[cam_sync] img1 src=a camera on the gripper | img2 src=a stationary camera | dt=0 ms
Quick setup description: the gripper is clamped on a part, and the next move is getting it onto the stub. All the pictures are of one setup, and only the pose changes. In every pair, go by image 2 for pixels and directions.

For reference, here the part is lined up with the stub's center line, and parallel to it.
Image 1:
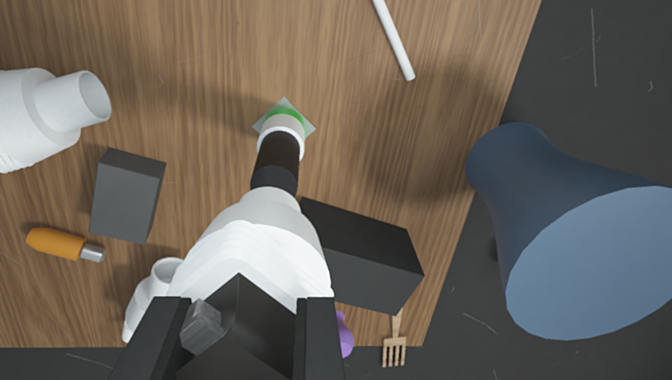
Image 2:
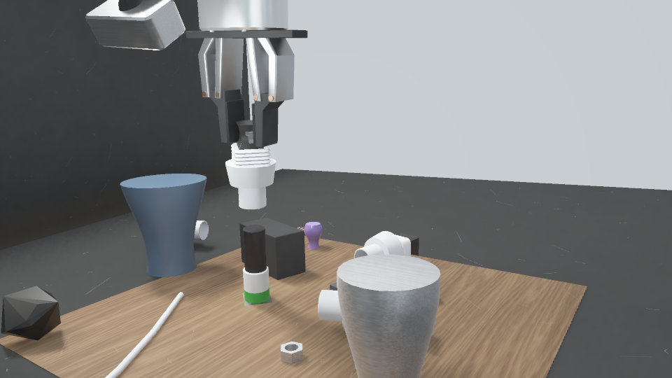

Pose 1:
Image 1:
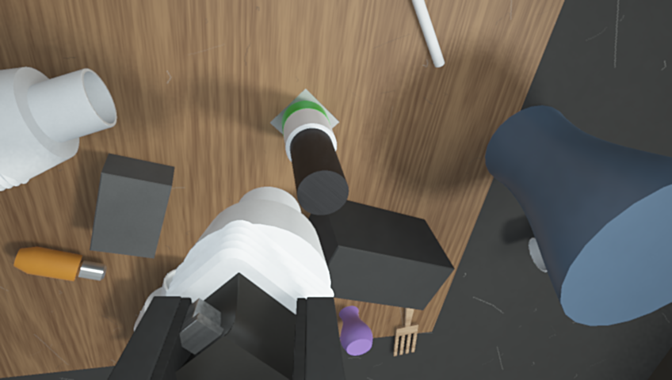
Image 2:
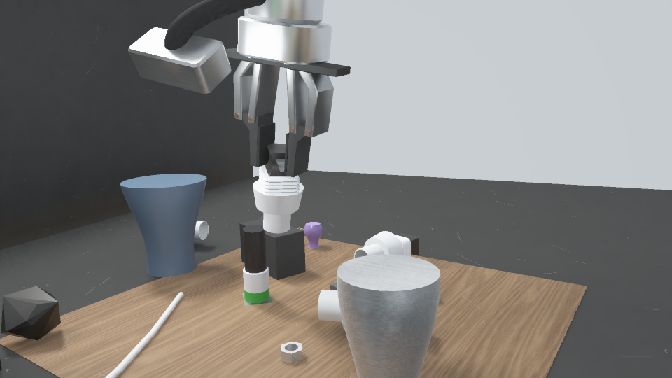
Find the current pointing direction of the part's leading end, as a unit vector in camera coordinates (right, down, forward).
[-0.08, 0.92, 0.37]
